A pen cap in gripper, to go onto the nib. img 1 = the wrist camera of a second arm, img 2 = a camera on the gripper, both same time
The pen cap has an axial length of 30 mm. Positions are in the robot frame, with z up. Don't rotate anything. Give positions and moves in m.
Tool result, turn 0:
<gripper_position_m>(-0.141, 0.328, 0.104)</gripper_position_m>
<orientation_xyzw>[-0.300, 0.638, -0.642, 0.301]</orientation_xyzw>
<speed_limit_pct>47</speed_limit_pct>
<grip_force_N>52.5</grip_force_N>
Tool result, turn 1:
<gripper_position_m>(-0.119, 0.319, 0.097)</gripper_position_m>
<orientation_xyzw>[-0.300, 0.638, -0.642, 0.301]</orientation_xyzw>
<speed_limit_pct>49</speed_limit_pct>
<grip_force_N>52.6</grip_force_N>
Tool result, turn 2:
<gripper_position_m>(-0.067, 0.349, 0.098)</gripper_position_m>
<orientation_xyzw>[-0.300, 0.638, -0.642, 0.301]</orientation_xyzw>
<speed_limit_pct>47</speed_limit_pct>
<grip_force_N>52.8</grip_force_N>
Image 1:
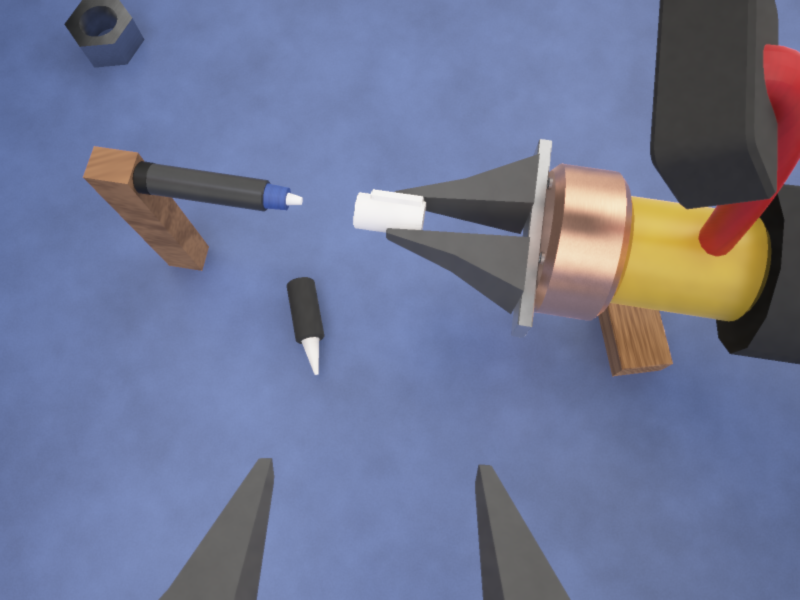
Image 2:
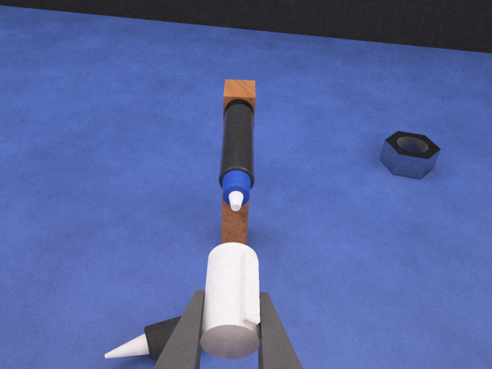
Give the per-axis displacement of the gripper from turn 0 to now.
(0.074, 0.021, -0.006)
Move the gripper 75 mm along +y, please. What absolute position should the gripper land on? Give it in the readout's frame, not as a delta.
(-0.067, 0.424, 0.098)
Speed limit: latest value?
47%
